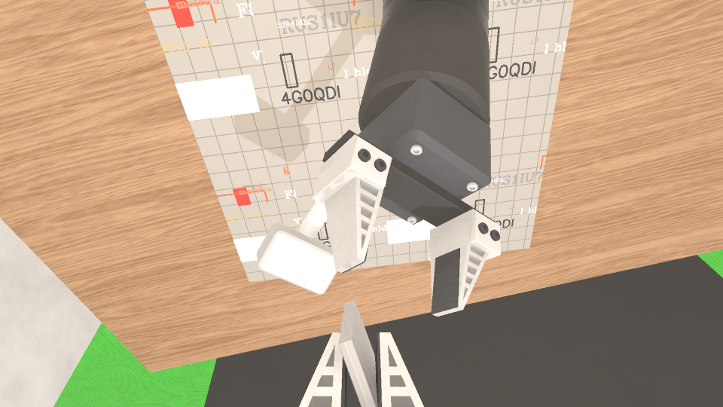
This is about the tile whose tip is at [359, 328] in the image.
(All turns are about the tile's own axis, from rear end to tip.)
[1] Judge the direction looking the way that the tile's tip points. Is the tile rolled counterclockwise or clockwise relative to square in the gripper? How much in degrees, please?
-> Counterclockwise, 20 degrees

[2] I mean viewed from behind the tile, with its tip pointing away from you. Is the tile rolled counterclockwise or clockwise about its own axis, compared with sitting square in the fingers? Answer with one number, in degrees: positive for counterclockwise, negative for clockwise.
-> 20
